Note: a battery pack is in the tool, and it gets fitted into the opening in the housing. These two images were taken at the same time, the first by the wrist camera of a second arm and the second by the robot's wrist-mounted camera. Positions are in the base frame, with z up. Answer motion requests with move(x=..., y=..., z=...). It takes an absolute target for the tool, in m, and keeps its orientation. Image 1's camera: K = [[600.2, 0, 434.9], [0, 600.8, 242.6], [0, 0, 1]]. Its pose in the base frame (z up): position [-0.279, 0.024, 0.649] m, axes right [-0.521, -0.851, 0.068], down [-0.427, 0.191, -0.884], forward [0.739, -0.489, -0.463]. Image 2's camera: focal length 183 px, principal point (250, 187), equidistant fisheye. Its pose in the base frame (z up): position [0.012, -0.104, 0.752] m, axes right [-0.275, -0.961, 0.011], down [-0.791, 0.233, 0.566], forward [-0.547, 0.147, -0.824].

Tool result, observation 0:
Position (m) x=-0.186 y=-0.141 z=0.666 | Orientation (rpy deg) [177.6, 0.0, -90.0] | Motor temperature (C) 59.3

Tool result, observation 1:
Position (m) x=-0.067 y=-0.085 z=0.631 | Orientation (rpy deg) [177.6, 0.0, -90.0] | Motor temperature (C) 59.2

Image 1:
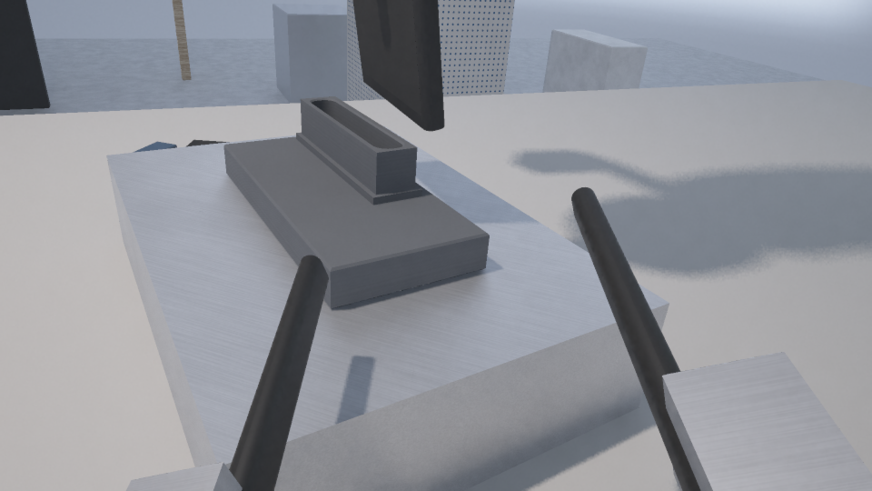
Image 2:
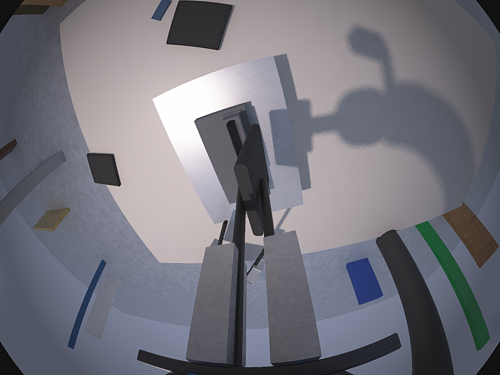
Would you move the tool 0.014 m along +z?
move(x=-0.067, y=-0.085, z=0.645)
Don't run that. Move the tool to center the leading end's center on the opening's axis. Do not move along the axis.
move(x=-0.061, y=-0.066, z=0.631)
